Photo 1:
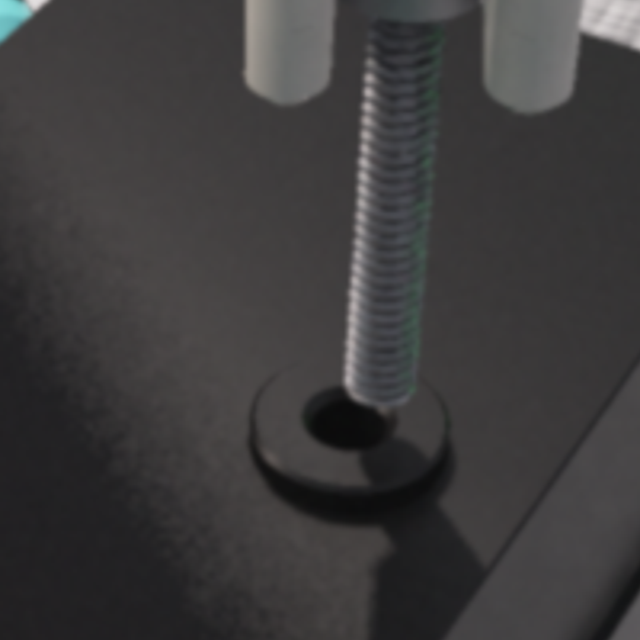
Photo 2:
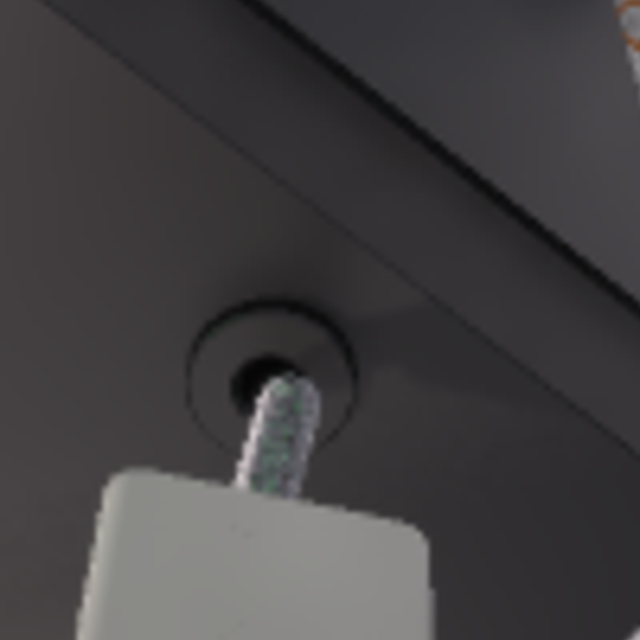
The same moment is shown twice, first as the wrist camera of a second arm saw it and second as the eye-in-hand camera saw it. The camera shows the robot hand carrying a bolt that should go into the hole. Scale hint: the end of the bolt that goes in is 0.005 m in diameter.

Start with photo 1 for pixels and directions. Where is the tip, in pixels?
[379, 388]
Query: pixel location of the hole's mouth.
[349, 418]
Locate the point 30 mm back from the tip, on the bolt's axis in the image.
[407, 18]
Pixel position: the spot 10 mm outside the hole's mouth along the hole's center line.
[355, 316]
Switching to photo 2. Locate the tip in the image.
[291, 399]
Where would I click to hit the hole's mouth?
[270, 389]
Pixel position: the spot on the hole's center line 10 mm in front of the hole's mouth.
[266, 449]
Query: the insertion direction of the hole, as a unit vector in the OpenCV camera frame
[0.06, -0.58, 0.81]
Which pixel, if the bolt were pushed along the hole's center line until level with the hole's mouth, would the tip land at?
[292, 373]
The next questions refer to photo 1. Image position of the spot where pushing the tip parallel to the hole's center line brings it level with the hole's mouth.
[376, 434]
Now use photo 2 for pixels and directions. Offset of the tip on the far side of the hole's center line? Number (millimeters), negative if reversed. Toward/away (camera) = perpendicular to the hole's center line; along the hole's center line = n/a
-1.7
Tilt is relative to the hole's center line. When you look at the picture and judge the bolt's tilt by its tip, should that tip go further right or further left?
The tip should go further left.
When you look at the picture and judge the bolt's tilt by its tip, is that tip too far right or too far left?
The tip is too far right.
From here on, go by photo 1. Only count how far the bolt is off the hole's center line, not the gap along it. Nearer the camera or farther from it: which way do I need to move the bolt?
Farther from it.
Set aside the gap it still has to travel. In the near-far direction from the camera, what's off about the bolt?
It's too near the camera.
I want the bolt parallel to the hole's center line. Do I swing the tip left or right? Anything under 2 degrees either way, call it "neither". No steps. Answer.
neither
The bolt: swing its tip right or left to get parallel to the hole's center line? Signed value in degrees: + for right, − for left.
0
